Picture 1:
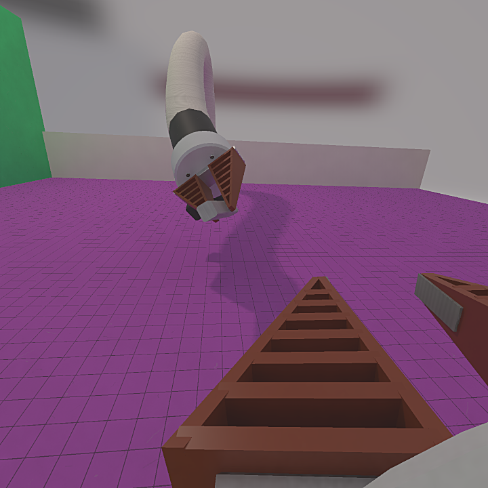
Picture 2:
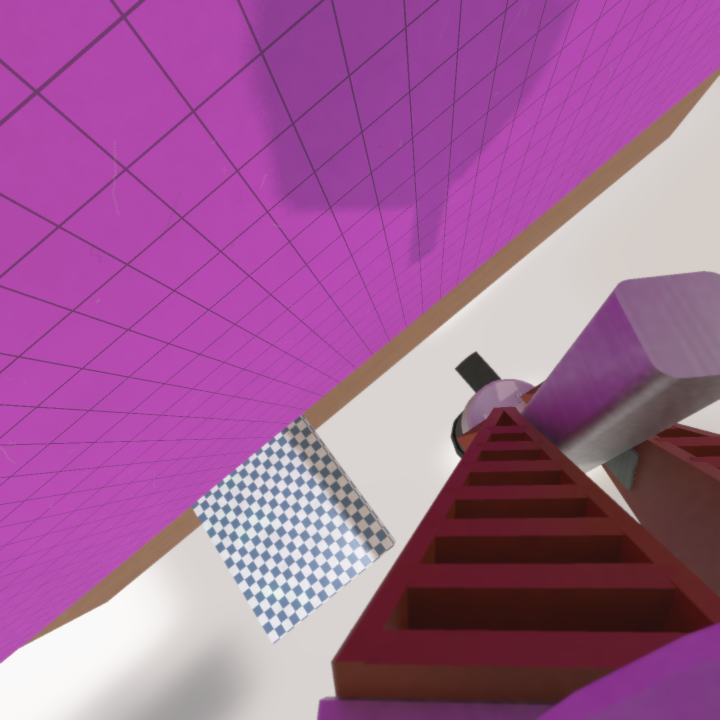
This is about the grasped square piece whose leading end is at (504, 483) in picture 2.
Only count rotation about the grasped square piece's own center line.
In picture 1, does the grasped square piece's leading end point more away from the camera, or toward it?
Toward

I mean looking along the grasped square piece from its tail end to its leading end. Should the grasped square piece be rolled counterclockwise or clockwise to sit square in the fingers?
Clockwise

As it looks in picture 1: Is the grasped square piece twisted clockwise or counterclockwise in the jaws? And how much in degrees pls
Clockwise, 4°
